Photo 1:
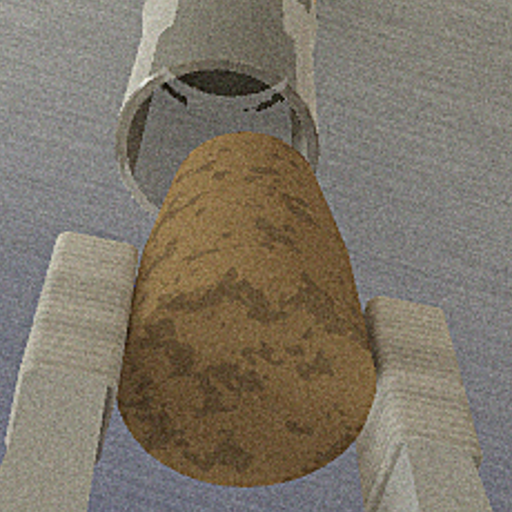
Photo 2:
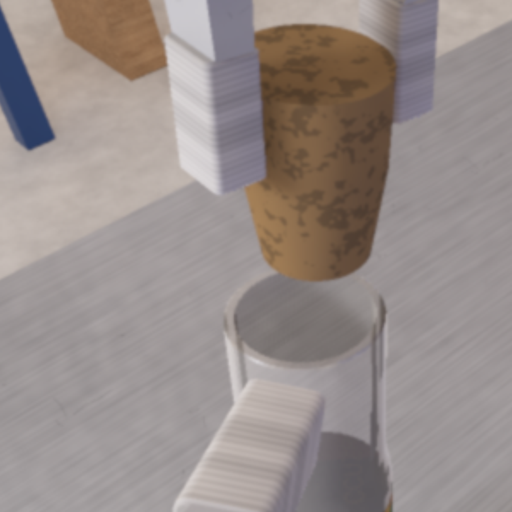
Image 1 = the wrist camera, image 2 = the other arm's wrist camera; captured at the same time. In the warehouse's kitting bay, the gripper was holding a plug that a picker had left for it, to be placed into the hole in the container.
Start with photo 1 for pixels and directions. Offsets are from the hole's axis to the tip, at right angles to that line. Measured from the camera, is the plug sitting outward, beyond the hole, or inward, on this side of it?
Inward
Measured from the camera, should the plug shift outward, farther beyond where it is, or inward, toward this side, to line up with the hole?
Outward
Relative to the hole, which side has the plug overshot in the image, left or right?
Right
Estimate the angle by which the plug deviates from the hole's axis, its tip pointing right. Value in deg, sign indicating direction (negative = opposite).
-1.5
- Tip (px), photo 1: (245, 196)
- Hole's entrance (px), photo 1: (216, 151)
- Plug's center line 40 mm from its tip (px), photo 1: (245, 377)
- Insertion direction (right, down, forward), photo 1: [0.03, -0.42, 0.91]
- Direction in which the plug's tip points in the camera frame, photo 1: [0.00, -0.43, 0.90]
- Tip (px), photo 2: (317, 247)
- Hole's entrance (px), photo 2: (306, 313)
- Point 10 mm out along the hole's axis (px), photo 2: (303, 277)
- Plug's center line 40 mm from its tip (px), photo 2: (312, 72)
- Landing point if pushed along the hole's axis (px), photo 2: (320, 299)
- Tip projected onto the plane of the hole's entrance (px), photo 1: (247, 150)
